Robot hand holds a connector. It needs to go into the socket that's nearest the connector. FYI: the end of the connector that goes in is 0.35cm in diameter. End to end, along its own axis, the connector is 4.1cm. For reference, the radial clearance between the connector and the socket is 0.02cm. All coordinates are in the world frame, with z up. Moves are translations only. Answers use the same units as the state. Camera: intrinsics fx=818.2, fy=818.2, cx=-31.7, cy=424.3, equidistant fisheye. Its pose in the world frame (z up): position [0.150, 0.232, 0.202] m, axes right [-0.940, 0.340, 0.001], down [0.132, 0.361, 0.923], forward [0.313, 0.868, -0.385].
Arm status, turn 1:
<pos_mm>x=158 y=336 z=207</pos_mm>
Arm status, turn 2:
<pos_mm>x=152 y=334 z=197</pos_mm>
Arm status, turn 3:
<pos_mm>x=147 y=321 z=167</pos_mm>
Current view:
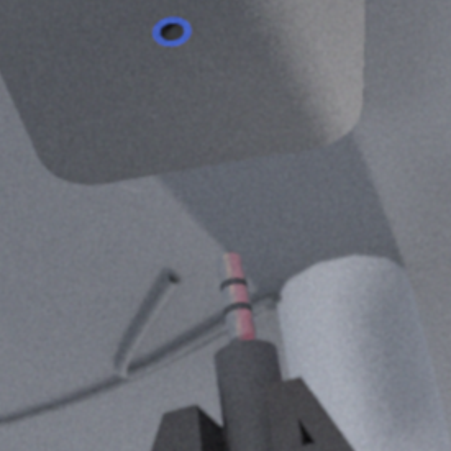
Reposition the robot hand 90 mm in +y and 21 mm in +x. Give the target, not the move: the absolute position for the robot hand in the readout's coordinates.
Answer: x=168 y=411 z=167
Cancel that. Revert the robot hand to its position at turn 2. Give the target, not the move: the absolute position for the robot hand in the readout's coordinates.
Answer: x=152 y=334 z=197
